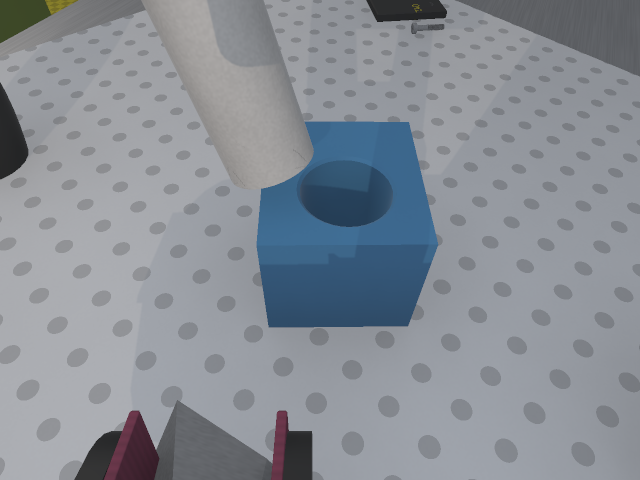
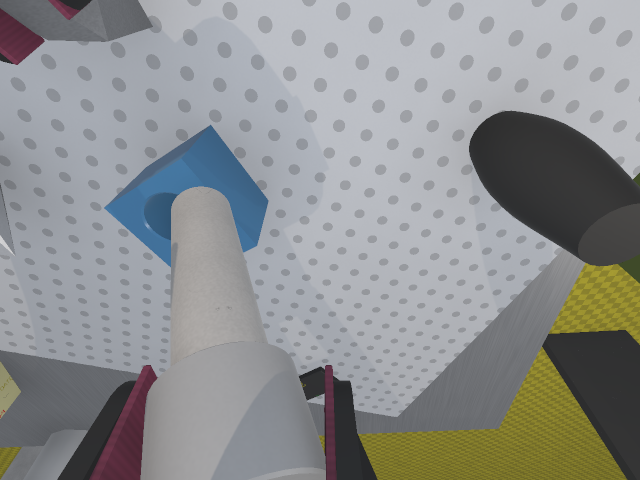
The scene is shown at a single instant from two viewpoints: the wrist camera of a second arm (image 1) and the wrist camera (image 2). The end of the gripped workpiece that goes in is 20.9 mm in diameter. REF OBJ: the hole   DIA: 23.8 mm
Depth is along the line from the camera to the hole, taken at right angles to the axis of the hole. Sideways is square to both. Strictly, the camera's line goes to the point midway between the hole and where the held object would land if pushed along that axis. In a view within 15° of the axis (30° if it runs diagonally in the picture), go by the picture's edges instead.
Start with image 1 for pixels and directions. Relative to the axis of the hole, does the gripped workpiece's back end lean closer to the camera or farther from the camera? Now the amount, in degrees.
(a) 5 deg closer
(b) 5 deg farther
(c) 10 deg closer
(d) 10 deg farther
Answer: d
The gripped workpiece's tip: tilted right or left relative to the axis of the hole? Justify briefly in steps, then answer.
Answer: Tip at [271, 162]
30 mm back along its center line: [218, 33]
If it were straight, that would be at [261, 38]
The difference has a component of 47.0 px left
At about 5.31 px/mm, that's 47.0 / 5.31 = 8.9 mm
Its back end leans asin(8.9 / 30) = 17° that way, so its tip points right
So: Right
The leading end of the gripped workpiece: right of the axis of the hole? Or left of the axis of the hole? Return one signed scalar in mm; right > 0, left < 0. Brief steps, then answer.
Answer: Tip at [271, 162], hole at [346, 189]
Gap along the axis ≈ 8.7 mm
Pushed straight in, it lands at [273, 188]
Its miss has a component of 72.8 px left
Scale that way ≈ 3.96 px/mm
Offset = 72.8 / 3.96 = 18.4 mm
So: -18.4
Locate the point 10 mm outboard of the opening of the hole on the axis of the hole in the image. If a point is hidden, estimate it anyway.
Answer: [349, 158]
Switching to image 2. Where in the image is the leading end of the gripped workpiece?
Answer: [201, 212]
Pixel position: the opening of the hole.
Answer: [173, 219]
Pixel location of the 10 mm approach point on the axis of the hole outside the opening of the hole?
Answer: [164, 234]
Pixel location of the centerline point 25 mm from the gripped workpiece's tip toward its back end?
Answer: [207, 252]
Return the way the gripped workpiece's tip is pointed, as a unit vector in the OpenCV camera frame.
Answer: [-0.34, -0.56, 0.75]
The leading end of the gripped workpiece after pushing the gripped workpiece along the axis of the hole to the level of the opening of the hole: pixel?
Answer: [208, 200]
